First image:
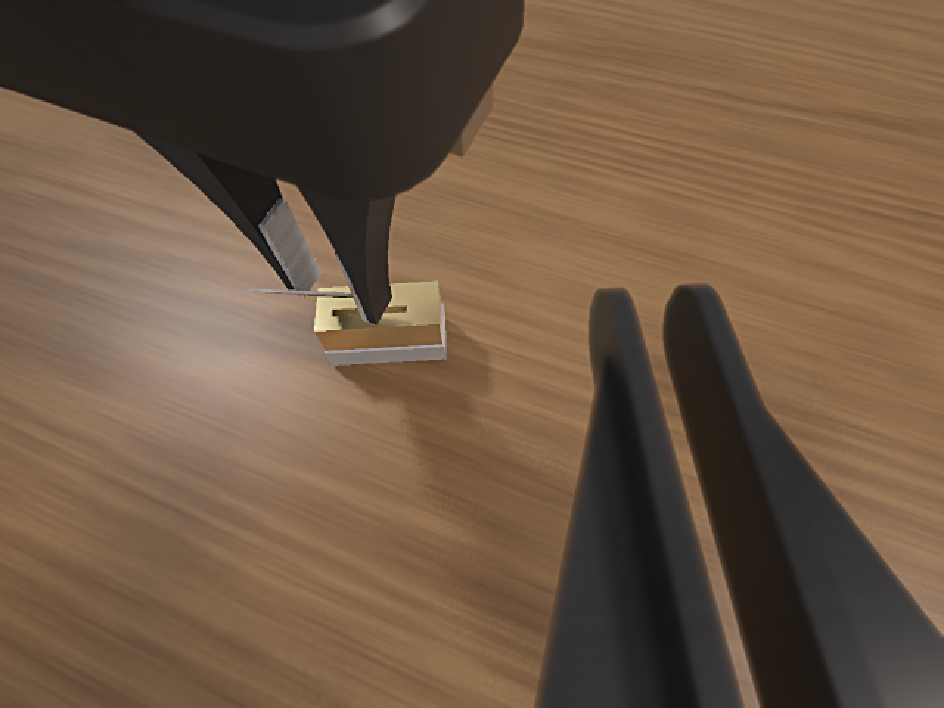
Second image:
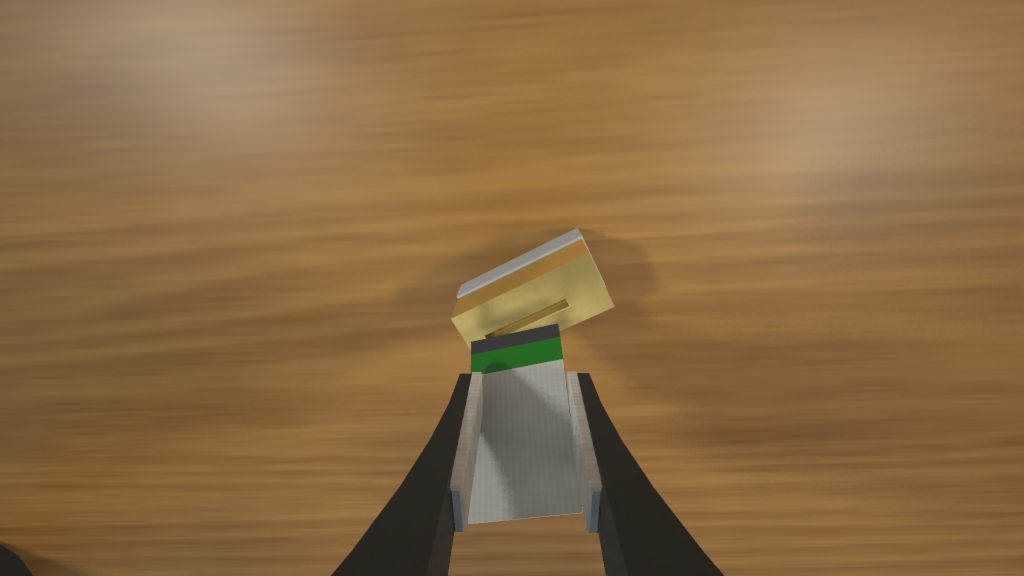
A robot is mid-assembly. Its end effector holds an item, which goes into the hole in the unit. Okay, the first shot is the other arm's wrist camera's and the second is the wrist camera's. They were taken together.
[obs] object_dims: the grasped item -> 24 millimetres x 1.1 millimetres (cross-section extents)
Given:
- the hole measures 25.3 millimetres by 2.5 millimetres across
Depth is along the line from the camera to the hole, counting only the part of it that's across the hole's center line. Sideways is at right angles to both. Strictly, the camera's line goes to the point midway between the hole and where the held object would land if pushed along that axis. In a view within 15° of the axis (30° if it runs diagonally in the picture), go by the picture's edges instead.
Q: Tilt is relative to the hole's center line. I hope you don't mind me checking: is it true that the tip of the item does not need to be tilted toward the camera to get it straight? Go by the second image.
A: Yes

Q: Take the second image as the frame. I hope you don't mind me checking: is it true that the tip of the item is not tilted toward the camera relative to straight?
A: No

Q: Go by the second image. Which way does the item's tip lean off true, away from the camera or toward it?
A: Toward

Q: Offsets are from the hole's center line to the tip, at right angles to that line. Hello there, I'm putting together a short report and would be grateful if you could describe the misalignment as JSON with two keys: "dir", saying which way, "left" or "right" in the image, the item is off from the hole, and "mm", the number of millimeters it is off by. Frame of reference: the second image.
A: {"dir": "left", "mm": 3.2}

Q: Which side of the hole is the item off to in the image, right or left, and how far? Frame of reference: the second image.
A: Left, 3.2 mm

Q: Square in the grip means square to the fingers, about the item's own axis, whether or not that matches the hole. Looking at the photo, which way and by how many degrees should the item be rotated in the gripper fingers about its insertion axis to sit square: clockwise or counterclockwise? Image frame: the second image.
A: clockwise, 17°

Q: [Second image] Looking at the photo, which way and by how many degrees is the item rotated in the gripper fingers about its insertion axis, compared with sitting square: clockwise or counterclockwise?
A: counterclockwise, 17°

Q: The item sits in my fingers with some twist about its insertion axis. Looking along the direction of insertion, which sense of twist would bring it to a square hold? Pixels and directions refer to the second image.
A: Clockwise

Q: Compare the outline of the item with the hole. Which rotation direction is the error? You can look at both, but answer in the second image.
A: Clockwise

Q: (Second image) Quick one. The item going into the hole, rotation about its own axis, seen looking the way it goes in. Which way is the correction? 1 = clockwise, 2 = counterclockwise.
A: 2

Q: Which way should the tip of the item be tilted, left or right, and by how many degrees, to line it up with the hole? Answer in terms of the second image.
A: Right, 3 degrees
